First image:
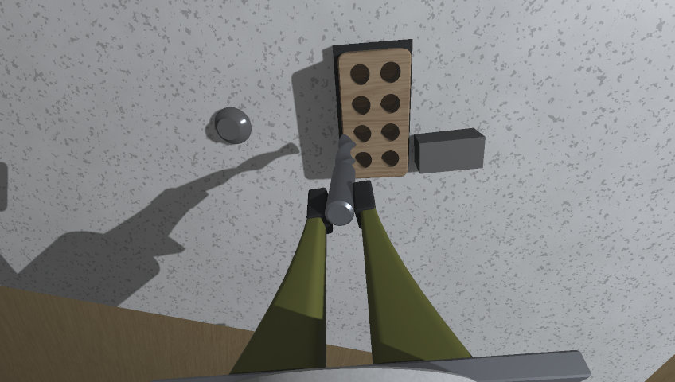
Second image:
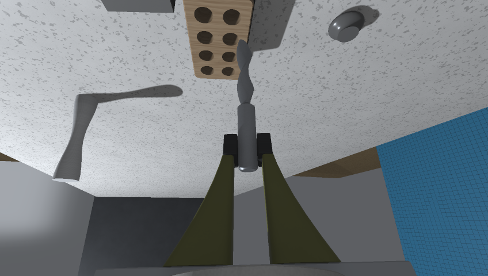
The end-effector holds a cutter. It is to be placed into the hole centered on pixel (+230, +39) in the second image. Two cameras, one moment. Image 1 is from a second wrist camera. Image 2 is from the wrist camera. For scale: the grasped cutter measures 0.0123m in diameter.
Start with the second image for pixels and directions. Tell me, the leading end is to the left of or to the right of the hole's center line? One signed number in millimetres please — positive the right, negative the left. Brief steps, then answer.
Leading end at (243,44), hole at (230,39)
Gap along the axis ≈ 6.9 mm
Pushed straight in, it lands at (243,37)
Its miss has a component of 13.1 px to the right
Scale that way ≈ 1.24 px/mm
Offset = 13.1 / 1.24 = 10.6 mm
Final answer: 10.6
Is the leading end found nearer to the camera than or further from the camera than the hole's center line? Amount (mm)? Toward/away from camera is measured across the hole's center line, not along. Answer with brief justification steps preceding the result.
The second image: leading end at (243,44), hole at (230,39)
The first image: leading end at (347,140), hole at (362,134)
Let g be the gap along the axis, d the offset away from the second image's camera, and s the offset to the right in the second image
s ≈ 10.6 mm
In the second image it looks 3.5 mm out along the axis: 0.7 g + 0.71 d - 0.03 s = 3.5
In the first image it looks 4.4 mm out along the axis: 0.28 g - 0.96 d + 0.1 s = 4.4
Solving: g = 6.9 mm, d = -1.5 mm
Final answer: nearer, 1.5 mm
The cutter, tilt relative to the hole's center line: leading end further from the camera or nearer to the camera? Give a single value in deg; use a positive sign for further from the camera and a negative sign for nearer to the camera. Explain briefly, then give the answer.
If it were straight, the cutter would be seen about 46° from end-on
It's seen about 46° from end-on
Its back end leans 46 - 46 = 0°
Final answer: 0
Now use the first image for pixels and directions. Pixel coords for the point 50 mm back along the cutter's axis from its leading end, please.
(344,167)
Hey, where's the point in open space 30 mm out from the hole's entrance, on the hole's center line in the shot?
(362,147)
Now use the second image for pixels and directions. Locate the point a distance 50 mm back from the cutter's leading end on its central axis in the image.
(245,99)
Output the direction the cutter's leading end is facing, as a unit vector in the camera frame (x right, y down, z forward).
[-0.03, -0.93, 0.36]
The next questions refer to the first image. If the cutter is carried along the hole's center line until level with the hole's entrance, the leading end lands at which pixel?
(347,138)
